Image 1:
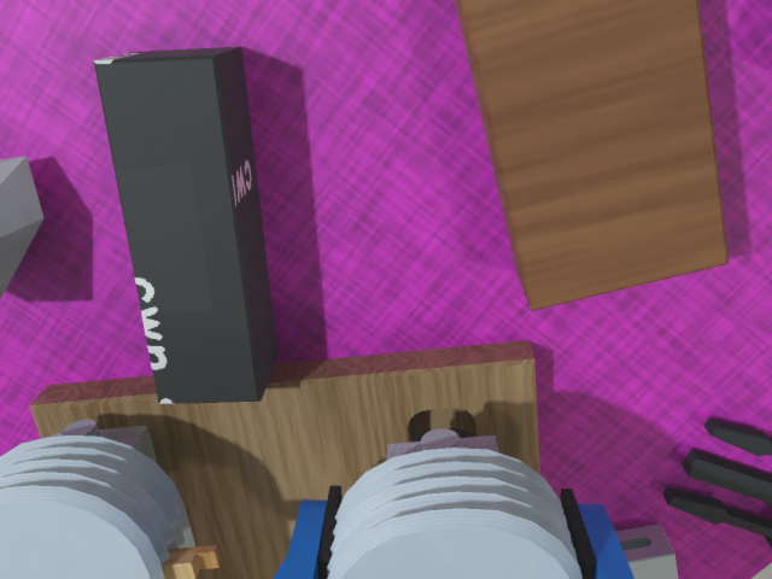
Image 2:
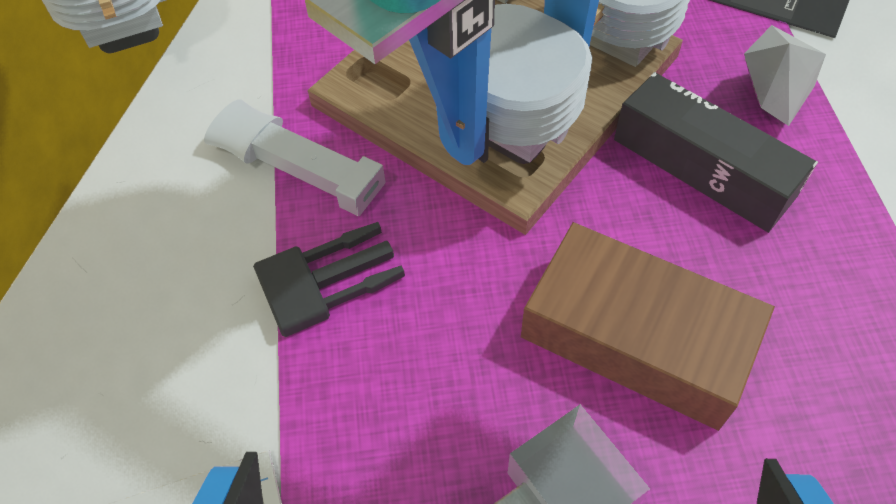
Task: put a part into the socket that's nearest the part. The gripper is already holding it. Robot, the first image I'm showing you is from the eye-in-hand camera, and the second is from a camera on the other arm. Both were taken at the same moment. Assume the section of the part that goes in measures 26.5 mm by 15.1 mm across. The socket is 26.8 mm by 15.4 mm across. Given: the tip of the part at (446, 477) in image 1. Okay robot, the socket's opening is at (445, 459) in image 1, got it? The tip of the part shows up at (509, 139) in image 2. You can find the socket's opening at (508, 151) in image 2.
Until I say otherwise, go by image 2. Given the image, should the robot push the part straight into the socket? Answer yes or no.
Yes. It's lined up and straight, so guide it straight in.
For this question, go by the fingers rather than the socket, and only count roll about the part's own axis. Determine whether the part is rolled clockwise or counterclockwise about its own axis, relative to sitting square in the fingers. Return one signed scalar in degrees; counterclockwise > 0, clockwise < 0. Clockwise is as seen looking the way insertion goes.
+6
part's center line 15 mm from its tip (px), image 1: (449, 522)
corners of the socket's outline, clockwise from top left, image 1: (405, 412), (474, 405), (482, 504), (417, 509)
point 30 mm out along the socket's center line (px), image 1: (451, 550)
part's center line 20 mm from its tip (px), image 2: (511, 101)
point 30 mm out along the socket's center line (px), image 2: (512, 95)
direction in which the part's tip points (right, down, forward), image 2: [0.03, 0.54, 0.84]
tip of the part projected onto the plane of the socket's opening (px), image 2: (508, 151)
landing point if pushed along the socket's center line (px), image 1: (445, 459)
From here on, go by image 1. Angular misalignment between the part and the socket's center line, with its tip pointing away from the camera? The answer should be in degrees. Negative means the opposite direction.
0
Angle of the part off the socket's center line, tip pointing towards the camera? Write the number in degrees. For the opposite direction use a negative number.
0
